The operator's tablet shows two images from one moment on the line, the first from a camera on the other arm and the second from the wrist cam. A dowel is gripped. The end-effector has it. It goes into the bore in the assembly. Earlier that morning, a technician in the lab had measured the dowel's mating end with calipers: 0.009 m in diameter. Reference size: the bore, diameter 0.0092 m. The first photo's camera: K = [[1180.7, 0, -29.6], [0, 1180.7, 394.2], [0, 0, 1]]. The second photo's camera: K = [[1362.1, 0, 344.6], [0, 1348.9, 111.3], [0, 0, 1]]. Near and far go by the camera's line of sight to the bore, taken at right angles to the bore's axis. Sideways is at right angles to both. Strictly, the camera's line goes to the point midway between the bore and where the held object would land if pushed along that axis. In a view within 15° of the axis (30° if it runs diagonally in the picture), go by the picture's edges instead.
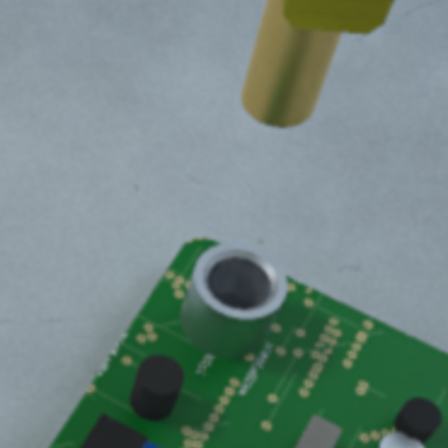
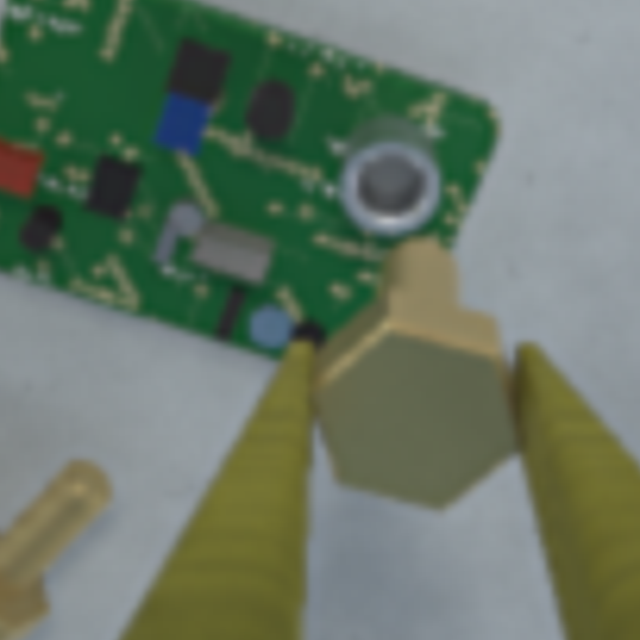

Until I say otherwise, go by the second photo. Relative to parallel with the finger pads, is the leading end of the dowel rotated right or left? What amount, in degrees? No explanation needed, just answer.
4 degrees right
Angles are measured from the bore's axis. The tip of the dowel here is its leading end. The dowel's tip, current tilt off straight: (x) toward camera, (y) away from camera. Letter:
y
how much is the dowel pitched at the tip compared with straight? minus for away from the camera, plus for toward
-2°
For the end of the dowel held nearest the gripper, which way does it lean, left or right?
left
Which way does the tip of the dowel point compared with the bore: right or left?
Right
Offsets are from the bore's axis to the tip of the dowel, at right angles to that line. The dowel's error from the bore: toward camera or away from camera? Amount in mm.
Toward camera, 3 mm.
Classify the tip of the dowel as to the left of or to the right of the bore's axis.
right
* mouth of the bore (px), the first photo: (240, 279)
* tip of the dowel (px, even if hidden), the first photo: (276, 105)
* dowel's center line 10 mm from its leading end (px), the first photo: (295, 44)
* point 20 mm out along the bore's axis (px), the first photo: (276, 187)
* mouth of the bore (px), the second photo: (390, 188)
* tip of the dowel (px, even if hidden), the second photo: (419, 272)
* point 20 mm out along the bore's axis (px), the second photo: (392, 254)
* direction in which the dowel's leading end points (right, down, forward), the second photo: [0.06, -0.31, 0.95]
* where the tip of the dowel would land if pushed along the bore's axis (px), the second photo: (412, 168)
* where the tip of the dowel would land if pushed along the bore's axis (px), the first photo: (221, 259)
